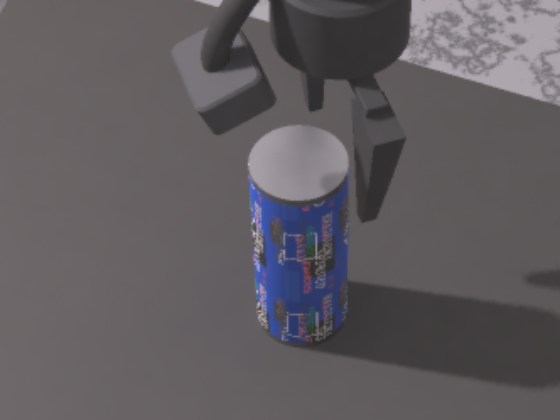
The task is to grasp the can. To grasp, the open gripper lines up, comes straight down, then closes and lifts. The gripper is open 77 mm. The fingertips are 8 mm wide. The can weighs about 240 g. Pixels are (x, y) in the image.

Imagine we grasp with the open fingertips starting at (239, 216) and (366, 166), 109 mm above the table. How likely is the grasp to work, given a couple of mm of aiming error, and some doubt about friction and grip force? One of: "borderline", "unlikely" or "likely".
likely
